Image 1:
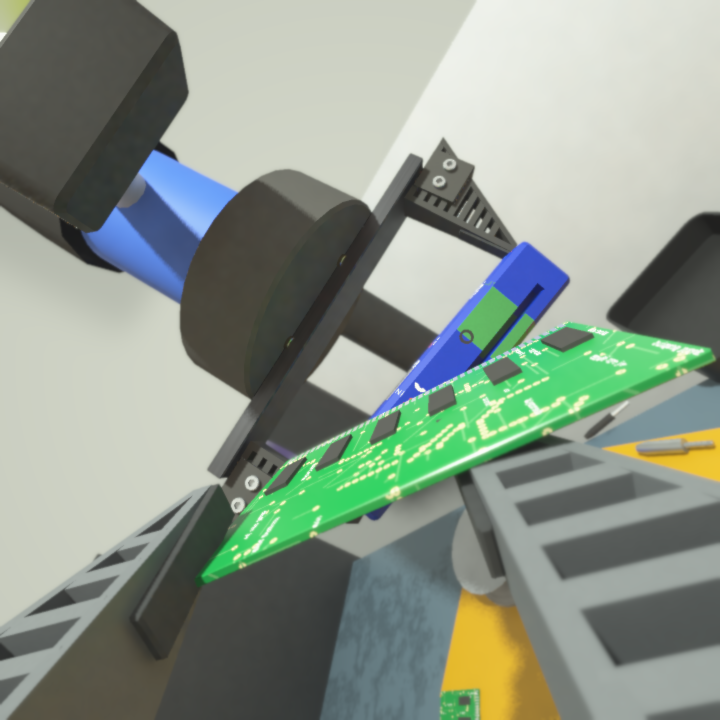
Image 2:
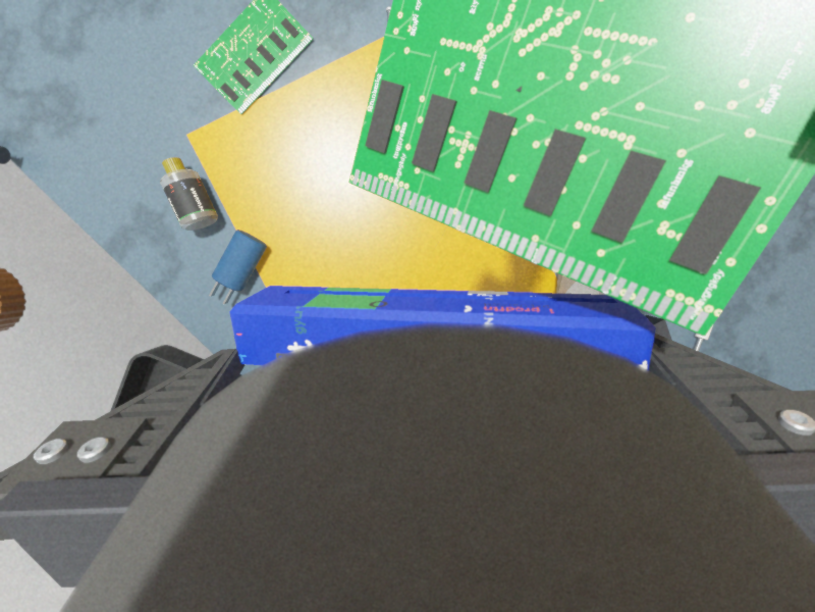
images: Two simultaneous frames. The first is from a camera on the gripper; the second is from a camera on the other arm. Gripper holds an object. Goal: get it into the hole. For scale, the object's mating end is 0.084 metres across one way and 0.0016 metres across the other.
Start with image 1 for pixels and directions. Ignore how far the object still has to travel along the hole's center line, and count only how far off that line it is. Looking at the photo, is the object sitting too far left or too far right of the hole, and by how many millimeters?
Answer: Too far left, 16 mm

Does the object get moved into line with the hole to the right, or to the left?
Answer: right

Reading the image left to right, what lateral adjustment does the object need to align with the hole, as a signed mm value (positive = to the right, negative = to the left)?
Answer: +16 mm

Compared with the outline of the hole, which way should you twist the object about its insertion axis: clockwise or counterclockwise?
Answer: Twist it counterclockwise.

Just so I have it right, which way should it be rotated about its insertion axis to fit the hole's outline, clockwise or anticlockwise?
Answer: Anticlockwise

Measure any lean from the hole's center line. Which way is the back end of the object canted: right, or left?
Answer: It's canted left.

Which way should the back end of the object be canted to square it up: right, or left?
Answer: It should be canted right.

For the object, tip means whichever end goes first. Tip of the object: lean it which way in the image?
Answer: Left

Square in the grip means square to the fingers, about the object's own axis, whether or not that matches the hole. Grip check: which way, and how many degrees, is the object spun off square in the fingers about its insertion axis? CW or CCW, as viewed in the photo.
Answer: CCW 11.6°

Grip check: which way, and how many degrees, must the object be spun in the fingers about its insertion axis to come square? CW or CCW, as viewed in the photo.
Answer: CW 11.6°

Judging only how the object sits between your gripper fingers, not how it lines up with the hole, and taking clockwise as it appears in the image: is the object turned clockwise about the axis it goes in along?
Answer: No

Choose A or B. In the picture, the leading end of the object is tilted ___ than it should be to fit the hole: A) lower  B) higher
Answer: B

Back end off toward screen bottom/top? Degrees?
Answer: Toward screen bottom, 14.9°

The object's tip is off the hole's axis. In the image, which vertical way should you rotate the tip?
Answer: Down

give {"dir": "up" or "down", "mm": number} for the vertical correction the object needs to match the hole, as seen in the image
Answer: {"dir": "up", "mm": 4}

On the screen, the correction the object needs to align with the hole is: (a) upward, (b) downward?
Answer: (a) upward
